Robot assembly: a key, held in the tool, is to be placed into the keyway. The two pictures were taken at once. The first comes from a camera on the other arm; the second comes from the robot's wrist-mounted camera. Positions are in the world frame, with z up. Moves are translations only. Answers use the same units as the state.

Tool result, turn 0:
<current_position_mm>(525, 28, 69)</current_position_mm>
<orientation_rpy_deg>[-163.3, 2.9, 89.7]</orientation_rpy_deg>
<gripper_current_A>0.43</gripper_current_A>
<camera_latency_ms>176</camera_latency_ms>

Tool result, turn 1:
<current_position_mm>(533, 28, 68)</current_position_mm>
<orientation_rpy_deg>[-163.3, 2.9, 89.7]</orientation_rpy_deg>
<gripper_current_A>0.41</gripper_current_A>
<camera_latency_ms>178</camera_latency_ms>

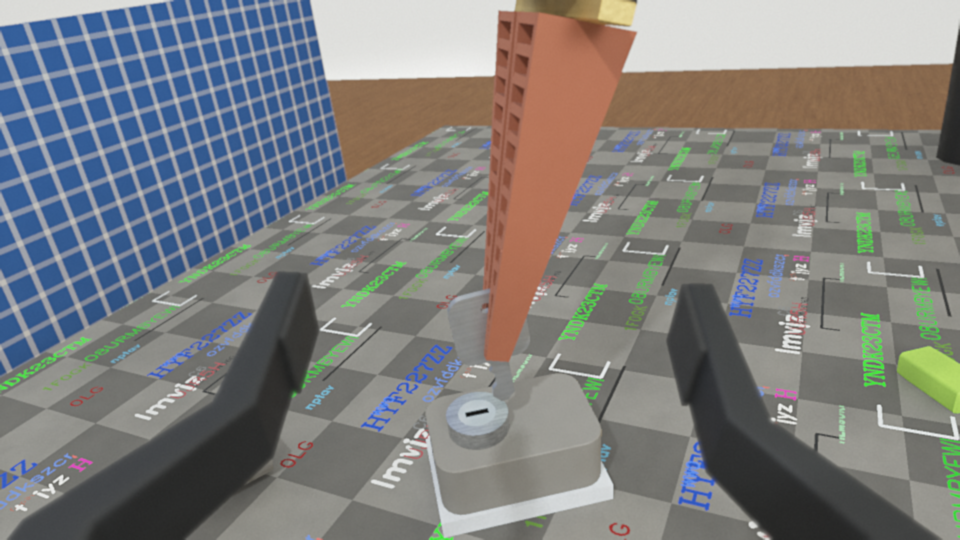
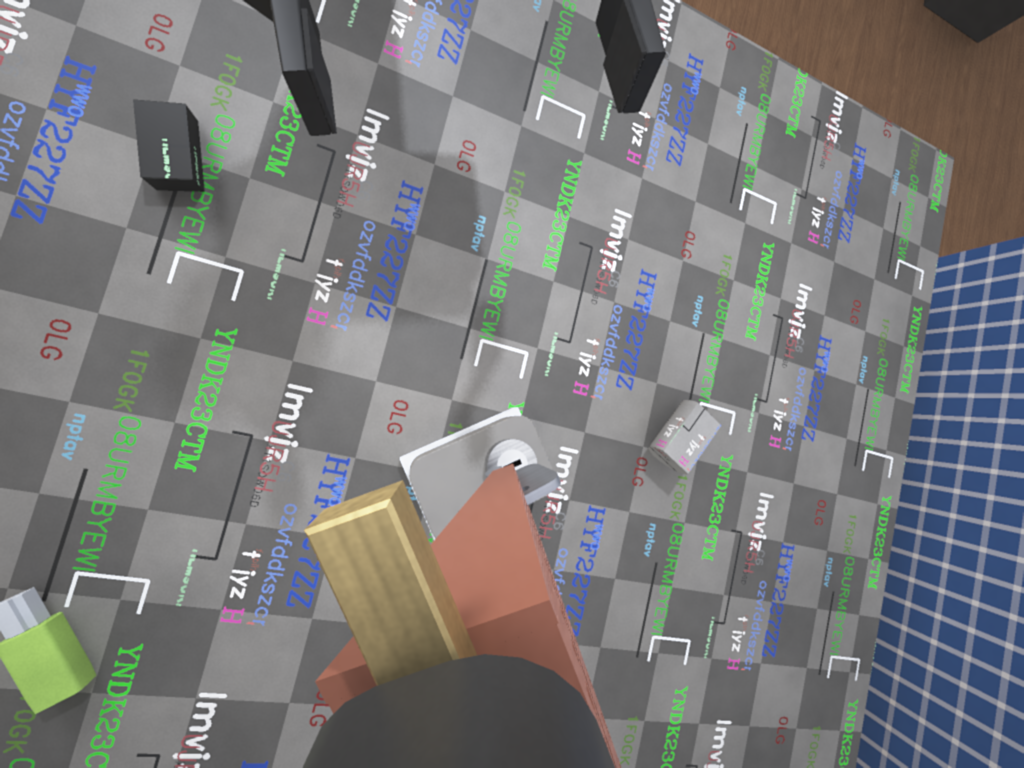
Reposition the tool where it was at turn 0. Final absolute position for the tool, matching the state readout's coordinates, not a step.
(525, 28, 69)
